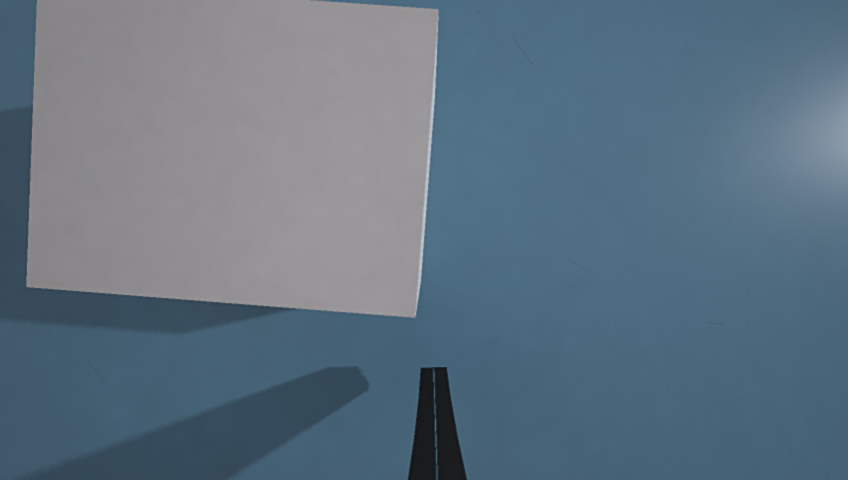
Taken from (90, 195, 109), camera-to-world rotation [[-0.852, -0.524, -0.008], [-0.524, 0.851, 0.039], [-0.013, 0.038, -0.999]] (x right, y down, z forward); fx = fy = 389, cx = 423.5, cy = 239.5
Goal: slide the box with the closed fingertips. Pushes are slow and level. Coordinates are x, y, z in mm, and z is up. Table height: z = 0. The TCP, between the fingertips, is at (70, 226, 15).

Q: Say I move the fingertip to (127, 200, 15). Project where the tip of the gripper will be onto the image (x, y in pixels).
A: (288, 164)

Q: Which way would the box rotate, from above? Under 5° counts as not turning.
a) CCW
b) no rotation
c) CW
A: a
